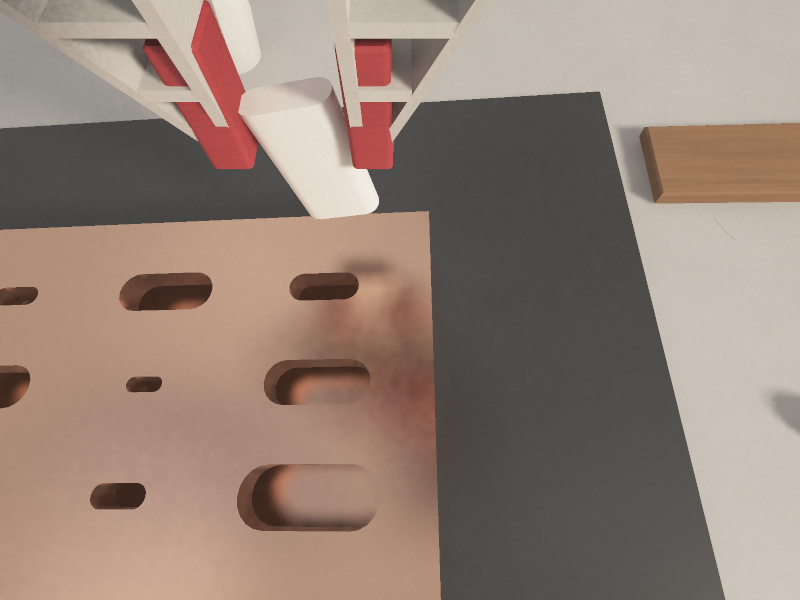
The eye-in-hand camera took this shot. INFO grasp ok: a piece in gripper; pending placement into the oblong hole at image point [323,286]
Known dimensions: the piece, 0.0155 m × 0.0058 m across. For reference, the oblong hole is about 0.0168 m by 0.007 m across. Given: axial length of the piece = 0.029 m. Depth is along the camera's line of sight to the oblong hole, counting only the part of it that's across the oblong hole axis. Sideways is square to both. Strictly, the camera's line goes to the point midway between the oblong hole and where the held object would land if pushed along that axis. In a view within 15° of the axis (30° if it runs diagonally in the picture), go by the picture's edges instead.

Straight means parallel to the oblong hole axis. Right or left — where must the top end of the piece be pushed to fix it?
It must be pushed to the right.
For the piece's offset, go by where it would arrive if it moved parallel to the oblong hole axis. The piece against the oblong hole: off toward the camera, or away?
away
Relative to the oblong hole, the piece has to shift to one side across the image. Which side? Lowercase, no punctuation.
left
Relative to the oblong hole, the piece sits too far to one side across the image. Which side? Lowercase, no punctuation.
right
